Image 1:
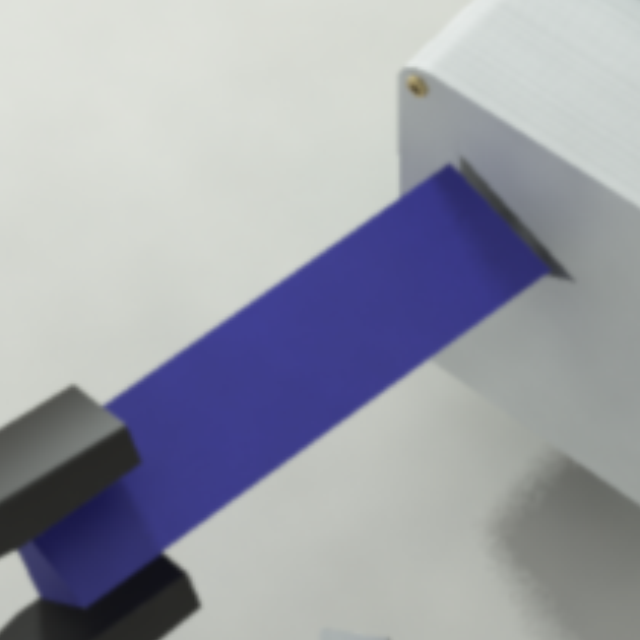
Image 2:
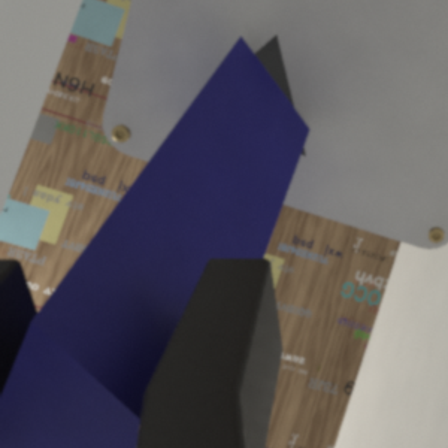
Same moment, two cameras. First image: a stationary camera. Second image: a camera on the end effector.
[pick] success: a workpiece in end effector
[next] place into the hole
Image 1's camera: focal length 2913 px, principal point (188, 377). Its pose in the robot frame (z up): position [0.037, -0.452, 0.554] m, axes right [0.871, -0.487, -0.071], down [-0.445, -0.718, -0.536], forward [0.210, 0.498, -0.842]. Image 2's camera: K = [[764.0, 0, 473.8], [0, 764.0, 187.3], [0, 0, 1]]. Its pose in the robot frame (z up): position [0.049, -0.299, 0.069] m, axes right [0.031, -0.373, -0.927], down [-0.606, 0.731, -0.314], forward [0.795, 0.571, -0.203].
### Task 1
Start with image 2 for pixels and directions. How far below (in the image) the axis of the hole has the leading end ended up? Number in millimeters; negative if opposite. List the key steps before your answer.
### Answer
Leading end at (249, 99), hole at (255, 103)
Gap along the axis ≈ 2.4 mm
Pushed straight in, it lands at (251, 97)
Its miss has a component of 5.9 px toward the top of the picture
Scale that way ≈ 3.73 px/mm
Offset = 5.9 / 3.73 = 1.6 mm
So: -1.6
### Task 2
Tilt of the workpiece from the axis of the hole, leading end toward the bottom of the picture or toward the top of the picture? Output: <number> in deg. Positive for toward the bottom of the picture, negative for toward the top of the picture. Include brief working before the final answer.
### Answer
Leading end at (249, 99)
50 mm back along its center line: (195, 195)
If it were straight, that would be at (203, 156)
The difference has a component of 39.2 px toward the bottom of the picture
At about 4.74 px/mm, that's 39.2 / 4.74 = 8.3 mm
Its tail end leans asin(8.3 / 50) = 10° that way, so its leading end points toward the top of the picture
So: -10
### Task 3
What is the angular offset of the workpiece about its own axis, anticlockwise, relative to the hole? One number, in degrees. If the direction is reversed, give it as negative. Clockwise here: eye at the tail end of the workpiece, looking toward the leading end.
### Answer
21
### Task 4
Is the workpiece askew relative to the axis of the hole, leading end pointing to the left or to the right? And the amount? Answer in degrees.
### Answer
right, 3°
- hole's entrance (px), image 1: (498, 230)
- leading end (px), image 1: (495, 237)
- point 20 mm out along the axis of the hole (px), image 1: (432, 296)
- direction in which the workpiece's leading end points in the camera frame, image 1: [0.79, -0.55, 0.28]
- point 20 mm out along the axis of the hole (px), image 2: (240, 122)
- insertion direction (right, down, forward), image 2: [-0.09, -0.34, 0.94]
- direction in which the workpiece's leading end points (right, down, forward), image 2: [-0.03, -0.49, 0.87]
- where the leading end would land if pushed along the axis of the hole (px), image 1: (502, 229)
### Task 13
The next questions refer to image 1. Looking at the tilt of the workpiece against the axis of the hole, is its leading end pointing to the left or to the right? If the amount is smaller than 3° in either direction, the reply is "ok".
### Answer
right
